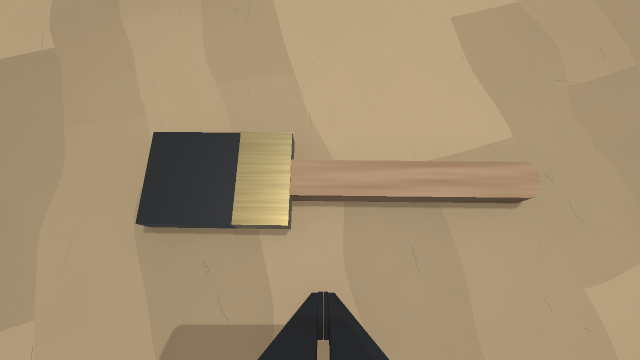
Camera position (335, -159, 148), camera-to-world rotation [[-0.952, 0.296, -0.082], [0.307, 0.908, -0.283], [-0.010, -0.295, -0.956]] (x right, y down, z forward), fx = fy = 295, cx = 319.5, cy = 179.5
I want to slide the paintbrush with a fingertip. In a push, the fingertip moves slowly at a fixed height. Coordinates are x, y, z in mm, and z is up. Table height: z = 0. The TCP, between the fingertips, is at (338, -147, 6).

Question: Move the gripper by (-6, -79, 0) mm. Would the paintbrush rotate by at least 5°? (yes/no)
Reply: no
